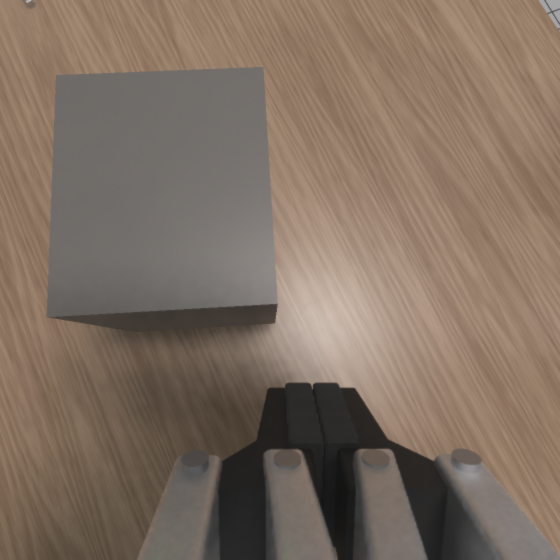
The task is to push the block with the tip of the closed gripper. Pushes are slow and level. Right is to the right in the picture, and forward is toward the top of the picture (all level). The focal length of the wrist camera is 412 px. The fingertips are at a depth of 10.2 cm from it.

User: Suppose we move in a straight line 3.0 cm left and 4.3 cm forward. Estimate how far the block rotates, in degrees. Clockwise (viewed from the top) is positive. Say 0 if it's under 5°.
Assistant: 0

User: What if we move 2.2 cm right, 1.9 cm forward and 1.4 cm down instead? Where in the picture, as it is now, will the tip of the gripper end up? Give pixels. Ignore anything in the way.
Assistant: (381, 347)
